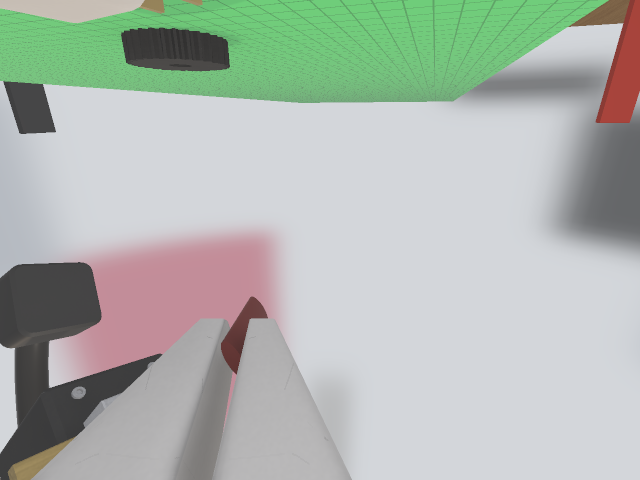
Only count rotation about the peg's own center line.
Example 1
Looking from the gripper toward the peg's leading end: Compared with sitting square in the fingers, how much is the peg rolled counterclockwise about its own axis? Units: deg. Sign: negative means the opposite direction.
28
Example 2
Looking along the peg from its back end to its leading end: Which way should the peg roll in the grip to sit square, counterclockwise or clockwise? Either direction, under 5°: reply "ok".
clockwise
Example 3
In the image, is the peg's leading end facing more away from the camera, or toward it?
away
